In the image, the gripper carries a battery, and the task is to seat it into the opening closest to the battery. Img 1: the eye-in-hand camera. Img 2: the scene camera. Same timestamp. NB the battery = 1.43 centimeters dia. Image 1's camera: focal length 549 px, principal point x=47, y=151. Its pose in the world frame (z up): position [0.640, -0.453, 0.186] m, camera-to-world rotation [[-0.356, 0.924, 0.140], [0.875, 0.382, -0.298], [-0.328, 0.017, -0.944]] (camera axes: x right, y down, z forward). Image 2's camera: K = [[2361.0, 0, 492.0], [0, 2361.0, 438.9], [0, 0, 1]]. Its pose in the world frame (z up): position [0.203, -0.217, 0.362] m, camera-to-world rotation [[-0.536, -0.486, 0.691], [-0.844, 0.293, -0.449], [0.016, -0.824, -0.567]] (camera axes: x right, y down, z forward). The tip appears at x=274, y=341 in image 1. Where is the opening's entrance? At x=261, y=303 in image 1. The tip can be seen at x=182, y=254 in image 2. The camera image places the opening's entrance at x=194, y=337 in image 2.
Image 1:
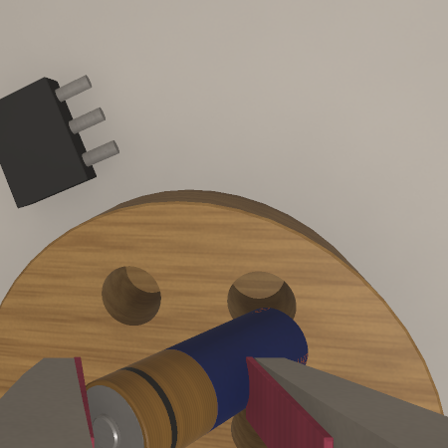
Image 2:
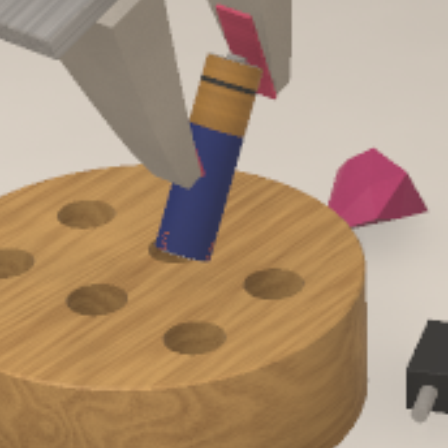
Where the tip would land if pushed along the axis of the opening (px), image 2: x=187, y=339
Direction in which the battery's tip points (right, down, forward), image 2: [-0.28, 0.95, 0.14]
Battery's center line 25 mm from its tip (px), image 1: x=205, y=378
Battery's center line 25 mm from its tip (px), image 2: x=208, y=158
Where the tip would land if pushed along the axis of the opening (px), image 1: x=267, y=307
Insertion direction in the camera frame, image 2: [-0.02, 0.82, 0.57]
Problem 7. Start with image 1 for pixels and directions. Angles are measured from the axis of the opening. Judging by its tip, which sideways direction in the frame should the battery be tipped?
Left
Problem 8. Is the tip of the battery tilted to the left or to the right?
The tip is tilted to the right.
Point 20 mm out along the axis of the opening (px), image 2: x=190, y=270
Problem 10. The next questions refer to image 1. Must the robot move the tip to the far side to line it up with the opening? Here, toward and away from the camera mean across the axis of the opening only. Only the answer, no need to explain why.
No
